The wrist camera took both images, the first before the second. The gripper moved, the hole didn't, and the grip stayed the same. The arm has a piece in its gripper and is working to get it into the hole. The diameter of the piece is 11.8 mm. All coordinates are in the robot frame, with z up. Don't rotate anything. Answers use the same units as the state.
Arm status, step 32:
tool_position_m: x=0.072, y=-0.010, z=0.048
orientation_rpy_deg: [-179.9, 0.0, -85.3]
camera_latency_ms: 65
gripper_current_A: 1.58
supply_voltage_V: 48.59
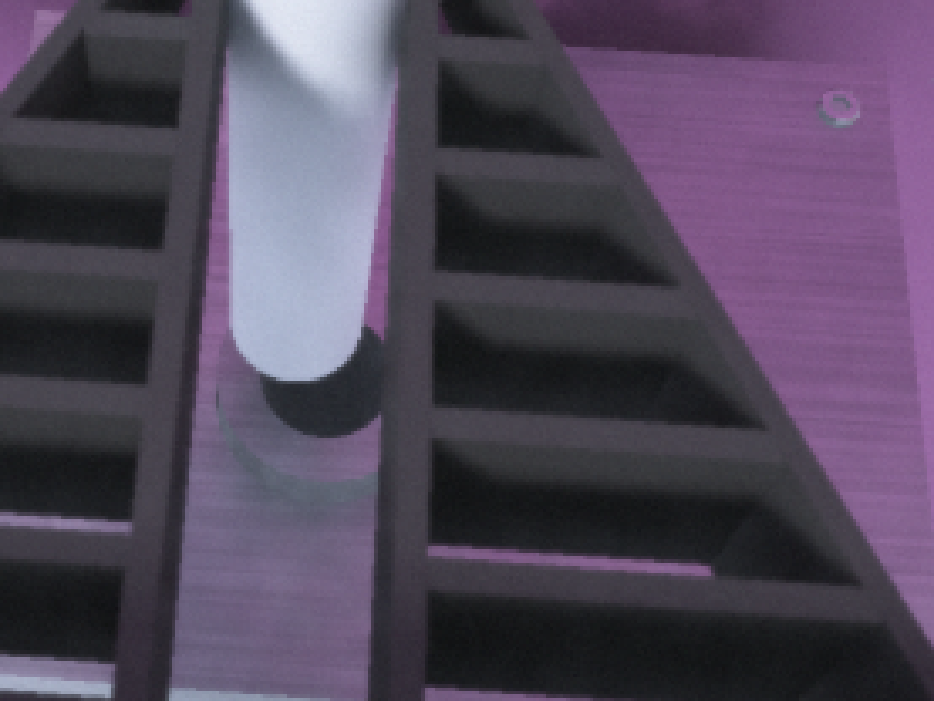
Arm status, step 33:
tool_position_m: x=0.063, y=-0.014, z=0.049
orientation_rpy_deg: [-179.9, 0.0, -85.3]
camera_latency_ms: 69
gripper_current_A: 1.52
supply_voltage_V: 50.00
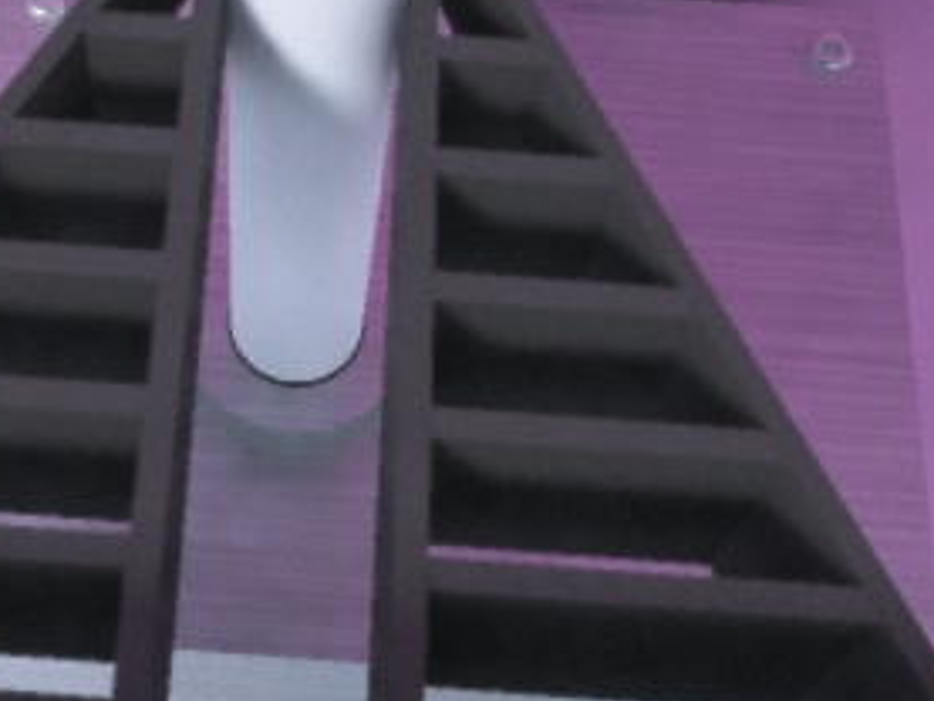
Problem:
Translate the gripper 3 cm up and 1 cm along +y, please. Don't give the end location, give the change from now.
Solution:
x=0.000, y=0.010, z=0.030

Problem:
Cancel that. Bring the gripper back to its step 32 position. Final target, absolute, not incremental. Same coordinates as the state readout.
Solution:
x=0.072, y=-0.010, z=0.048
